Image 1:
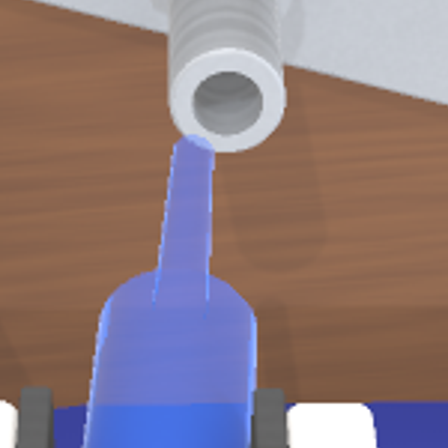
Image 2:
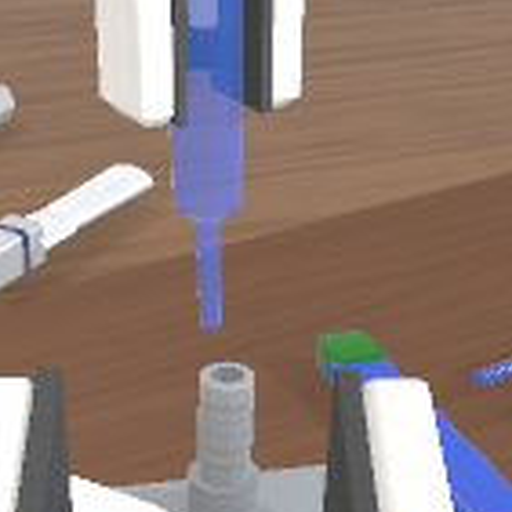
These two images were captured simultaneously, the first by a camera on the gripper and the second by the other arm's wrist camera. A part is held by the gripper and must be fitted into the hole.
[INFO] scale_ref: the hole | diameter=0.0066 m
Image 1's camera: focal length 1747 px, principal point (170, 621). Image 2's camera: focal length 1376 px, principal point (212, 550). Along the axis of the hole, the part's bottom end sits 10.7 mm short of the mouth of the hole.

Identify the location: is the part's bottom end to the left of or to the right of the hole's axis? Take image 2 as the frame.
left
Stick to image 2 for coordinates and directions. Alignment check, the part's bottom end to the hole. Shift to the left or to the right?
right
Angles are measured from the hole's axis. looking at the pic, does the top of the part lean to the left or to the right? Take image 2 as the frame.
left
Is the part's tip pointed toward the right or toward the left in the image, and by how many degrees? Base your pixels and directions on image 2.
Toward the right, 2°
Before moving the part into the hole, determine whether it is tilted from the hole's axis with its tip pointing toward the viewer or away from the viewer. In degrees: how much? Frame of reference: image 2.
3° away
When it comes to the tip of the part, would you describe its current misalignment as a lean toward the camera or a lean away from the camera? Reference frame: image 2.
Away
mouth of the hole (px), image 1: (227, 103)
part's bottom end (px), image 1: (193, 152)
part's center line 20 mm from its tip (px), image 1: (181, 295)
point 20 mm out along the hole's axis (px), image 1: (233, 229)
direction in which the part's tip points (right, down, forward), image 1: [0.06, -0.75, 0.66]
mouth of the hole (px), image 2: (227, 374)
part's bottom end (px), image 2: (209, 324)
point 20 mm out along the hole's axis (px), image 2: (230, 279)
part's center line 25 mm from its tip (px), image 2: (207, 200)
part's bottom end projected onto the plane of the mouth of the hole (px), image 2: (208, 374)
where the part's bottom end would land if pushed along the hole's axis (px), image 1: (191, 88)
